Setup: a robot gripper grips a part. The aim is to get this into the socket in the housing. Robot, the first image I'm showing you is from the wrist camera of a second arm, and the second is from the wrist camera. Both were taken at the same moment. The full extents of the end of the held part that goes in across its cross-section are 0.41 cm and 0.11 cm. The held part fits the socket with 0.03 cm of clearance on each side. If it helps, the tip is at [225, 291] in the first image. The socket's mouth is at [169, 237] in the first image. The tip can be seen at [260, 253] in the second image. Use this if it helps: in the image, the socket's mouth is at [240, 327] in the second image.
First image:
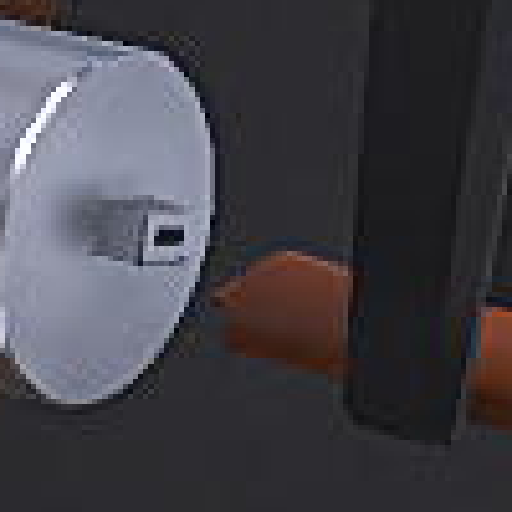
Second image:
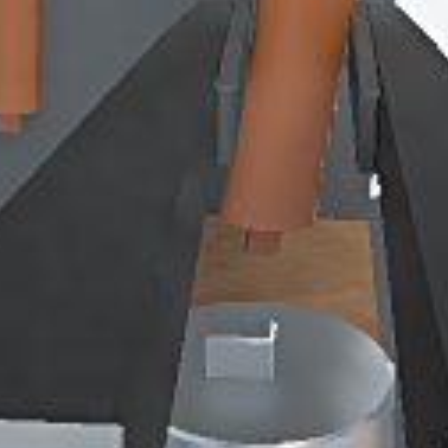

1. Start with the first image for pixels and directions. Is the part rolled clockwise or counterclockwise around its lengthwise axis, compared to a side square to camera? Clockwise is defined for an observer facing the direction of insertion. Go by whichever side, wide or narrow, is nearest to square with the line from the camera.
Counterclockwise
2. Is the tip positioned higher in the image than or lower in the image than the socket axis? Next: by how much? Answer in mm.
Lower, 3.4 mm
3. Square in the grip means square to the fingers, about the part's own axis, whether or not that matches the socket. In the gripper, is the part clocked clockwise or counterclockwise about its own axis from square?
Counterclockwise
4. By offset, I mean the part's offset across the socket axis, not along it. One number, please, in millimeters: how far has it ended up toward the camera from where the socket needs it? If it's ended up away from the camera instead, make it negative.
+1.5 mm
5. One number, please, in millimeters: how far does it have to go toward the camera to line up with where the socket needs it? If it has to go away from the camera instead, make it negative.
-1.5 mm
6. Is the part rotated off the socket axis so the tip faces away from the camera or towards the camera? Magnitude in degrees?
Away, 8 degrees
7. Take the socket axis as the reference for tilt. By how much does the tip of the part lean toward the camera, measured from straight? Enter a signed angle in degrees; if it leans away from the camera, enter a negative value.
-8°
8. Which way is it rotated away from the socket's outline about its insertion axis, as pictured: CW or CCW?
CCW
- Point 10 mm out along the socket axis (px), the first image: [262, 260]
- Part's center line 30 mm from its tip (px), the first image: [499, 367]
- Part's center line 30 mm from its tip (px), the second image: [304, 14]
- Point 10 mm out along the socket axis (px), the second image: [242, 247]
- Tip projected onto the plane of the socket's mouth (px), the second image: [258, 315]
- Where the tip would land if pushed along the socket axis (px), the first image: [150, 272]
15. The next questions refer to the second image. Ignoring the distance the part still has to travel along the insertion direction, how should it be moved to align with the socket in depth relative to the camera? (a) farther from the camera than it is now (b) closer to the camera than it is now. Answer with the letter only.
b
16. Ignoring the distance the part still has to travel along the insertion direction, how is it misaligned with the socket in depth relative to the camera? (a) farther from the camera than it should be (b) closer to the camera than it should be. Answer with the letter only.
a
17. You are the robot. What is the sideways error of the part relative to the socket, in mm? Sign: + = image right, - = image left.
+2.2 mm
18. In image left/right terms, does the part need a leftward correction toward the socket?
Yes
